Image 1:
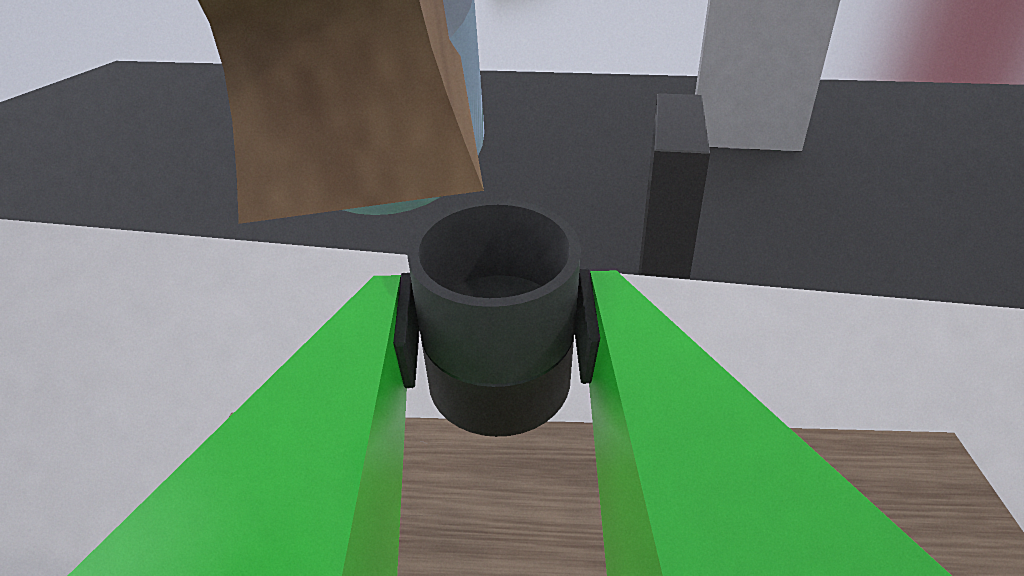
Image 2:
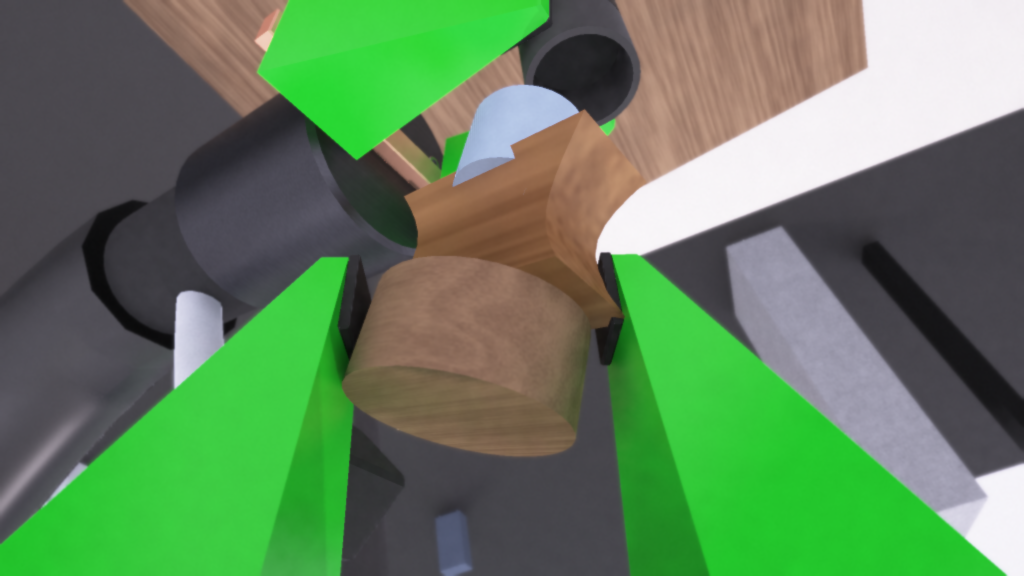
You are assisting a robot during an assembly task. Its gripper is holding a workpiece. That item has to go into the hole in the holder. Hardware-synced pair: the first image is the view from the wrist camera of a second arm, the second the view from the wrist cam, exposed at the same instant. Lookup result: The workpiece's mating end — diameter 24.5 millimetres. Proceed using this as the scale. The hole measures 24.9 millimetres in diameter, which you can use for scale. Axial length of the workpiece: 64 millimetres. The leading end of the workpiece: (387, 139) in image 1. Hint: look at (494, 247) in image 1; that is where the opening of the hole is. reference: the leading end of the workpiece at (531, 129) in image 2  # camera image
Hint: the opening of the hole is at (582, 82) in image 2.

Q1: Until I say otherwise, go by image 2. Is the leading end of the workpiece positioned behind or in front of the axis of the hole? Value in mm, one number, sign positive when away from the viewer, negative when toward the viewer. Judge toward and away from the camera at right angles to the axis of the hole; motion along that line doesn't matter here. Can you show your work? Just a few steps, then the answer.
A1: Image 2: leading end at (531, 129), hole at (582, 82)
Image 1: leading end at (387, 139), hole at (494, 247)
Let g be the gap along the axis, d the offset away from image 2's camera, and s the offset to the right in image 2
s ≈ -13.7 mm
In image 2 it looks 5.5 mm out along the axis: 0.54 g + 0.84 d + 0.07 s = 5.5
In image 1 it looks 13.9 mm out along the axis: 0.79 g - 0.21 d + 0.58 s = 13.9
Solving: g = 25.4 mm, d = -8.6 mm
=> -8.6
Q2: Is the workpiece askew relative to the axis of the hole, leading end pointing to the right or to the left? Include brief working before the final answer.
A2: Leading end at (531, 129)
50 mm back along its center line: (478, 337)
If it were straight, that would be at (562, 315)
The difference has a component of 91.6 px to the left
At about 6.0 px/mm, that's 91.6 / 6.0 = 15.3 mm
Its back end leans asin(15.3 / 50) = 18° that way, so its leading end points to the right
=> Right
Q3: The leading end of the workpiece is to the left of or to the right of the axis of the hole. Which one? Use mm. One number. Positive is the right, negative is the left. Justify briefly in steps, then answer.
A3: Leading end at (531, 129), hole at (582, 82)
Gap along the axis ≈ 25.3 mm
Pushed straight in, it lands at (520, 66)
Its miss has a component of 56.9 px to the left
Scale that way ≈ 4.16 px/mm
Offset = 56.9 / 4.16 = 13.7 mm
=> -13.7
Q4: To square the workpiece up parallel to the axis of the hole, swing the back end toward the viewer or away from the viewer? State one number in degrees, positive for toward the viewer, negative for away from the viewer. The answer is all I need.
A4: +6
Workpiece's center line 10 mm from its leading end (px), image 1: (369, 75)
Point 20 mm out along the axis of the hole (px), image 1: (489, 136)
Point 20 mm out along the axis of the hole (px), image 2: (596, 130)
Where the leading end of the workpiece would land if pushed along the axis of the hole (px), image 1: (412, 290)
